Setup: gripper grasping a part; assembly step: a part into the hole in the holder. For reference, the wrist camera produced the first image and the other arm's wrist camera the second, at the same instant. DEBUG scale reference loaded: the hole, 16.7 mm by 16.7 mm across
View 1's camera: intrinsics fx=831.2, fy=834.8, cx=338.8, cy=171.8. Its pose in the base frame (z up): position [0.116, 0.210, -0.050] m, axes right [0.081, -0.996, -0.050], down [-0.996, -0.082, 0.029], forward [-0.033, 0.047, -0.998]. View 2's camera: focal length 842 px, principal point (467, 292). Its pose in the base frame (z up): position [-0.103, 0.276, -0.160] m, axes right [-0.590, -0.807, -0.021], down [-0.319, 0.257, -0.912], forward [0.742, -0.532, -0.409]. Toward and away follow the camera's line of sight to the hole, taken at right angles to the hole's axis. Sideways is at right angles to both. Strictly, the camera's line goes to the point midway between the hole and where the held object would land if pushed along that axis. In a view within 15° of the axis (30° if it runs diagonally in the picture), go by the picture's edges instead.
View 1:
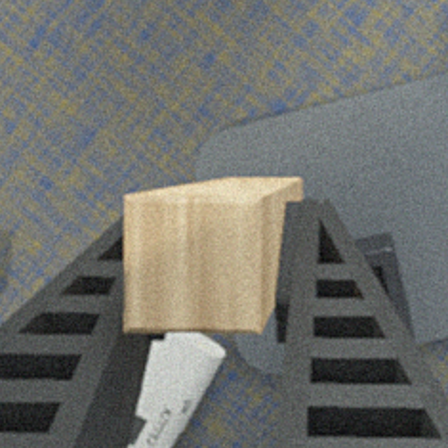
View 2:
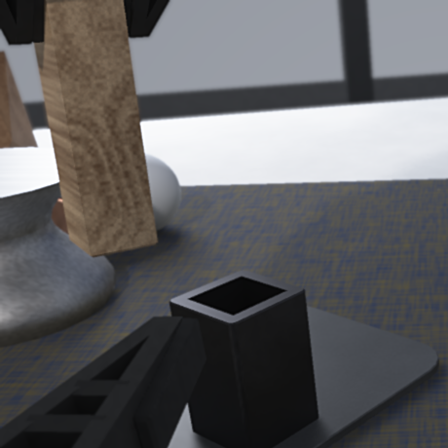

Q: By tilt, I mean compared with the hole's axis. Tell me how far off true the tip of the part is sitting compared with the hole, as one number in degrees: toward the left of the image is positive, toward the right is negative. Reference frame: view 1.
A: 2°
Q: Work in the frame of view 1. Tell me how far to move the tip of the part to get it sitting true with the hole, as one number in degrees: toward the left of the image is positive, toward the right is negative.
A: -2°
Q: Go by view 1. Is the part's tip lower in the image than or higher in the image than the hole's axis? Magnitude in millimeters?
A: higher, 22.7 mm
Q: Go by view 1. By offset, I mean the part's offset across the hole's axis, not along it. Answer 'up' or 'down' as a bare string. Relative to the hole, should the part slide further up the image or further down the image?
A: down
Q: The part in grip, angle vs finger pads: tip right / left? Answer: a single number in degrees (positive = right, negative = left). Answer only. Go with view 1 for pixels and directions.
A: 0
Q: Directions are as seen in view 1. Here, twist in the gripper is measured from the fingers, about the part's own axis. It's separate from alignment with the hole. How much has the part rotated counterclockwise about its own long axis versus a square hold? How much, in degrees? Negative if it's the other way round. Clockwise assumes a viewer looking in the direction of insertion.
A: 0
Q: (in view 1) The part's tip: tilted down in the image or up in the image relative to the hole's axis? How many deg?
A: down, 1°
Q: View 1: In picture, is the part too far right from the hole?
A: No
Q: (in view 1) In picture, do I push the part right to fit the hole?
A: Yes
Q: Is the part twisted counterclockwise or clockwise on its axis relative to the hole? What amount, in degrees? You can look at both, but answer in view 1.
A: clockwise, 14°
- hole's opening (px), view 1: (355, 307)
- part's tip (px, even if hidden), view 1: (266, 213)
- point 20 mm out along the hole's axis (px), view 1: (352, 326)
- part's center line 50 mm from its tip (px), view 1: (236, 234)
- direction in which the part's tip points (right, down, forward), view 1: [0.01, -0.02, 1.00]
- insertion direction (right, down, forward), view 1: [0.05, -0.03, 1.00]
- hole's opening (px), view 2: (237, 294)
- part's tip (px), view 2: (113, 243)
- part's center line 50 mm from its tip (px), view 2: (78, 24)
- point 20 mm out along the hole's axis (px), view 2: (226, 215)
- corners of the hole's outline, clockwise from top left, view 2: (186, 299), (241, 275), (287, 290), (233, 315)
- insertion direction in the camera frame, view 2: [0.02, 0.91, 0.41]
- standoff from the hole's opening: 11.8 mm
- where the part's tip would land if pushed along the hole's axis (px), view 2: (123, 289)
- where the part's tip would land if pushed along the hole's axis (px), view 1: (273, 209)
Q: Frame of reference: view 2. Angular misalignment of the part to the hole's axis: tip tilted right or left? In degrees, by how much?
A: left, 2°
